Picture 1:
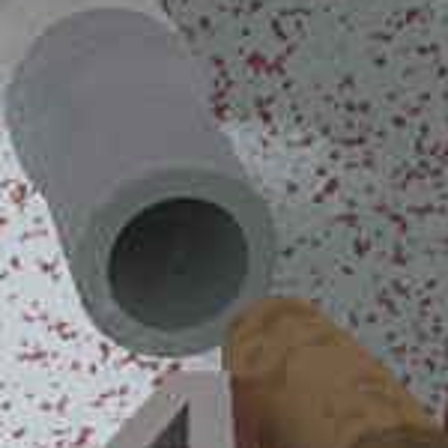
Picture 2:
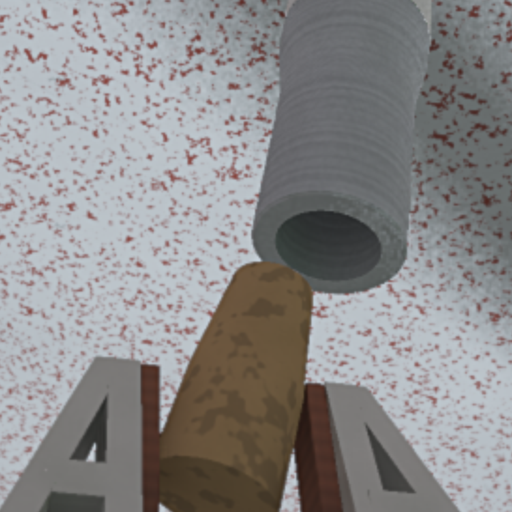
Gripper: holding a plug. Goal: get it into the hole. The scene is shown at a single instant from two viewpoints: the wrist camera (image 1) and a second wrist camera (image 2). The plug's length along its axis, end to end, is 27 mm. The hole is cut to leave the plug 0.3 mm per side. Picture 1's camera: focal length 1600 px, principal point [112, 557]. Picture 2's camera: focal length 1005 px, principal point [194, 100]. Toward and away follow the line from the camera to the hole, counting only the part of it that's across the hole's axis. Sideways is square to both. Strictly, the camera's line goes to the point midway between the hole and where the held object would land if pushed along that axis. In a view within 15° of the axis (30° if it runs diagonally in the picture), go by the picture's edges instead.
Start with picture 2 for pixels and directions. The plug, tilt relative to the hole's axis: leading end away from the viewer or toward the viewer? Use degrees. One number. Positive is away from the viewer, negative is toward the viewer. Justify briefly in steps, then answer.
If it were straight, the plug would be seen about 53° from end-on
It's seen about 52° from end-on
Its tail end leans 53 - 52 = 1° toward the viewer, so its leading end points away from the viewer
Answer: 1
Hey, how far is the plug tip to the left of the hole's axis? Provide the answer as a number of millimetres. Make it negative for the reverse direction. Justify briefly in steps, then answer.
Leading end at [272, 290], hole at [327, 246]
Gap along the axis ≈ 11.3 mm
Pushed straight in, it lands at [285, 218]
Its miss has a component of 46.5 px to the left
Scale that way ≈ 8.02 px/mm
Offset = 46.5 / 8.02 = 5.8 mm
Answer: 5.8
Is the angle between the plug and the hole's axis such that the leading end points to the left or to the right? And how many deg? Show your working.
Leading end at [272, 290]
20 mm back along its center line: [228, 438]
If it were straight, that would be at [244, 445]
The difference has a component of 17.3 px to the left
At about 9.85 px/mm, that's 17.3 / 9.85 = 1.8 mm
Its tail end leans asin(1.8 / 20) = 5° that way, so its leading end points to the right
Answer: Right, 5°
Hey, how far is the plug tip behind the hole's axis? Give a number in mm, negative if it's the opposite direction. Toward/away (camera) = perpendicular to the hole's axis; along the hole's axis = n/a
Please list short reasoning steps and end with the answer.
Picture 2: leading end at [272, 290], hole at [327, 246]
Picture 1: leading end at [273, 344], hole at [178, 265]
Let g be the gap along the axis, d the offset away from picture 2's camera, and s the offset to the right in picture 2
s ≈ -5.8 mm
In picture 2 it looks 5.9 mm out along the axis: 0.76 g + 0.65 d + 0.02 s = 5.9
In picture 1 it looks 9.9 mm out along the axis: 0.45 g - 0.86 d - 0.22 s = 9.9
Solving: g = 11.4 mm, d = -4.1 mm
Answer: -4.1
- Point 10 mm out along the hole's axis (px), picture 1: [200, 312]
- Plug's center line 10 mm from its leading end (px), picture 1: [312, 398]
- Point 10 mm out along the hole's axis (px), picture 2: [319, 310]
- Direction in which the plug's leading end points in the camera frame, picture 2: [0.28, -0.62, 0.73]
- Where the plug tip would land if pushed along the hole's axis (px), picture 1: [244, 290]
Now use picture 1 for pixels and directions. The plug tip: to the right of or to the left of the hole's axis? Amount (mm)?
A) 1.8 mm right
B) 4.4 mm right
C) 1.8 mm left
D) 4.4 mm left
B
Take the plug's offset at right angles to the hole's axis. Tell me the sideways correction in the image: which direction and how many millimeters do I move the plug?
Left, 4.4 mm
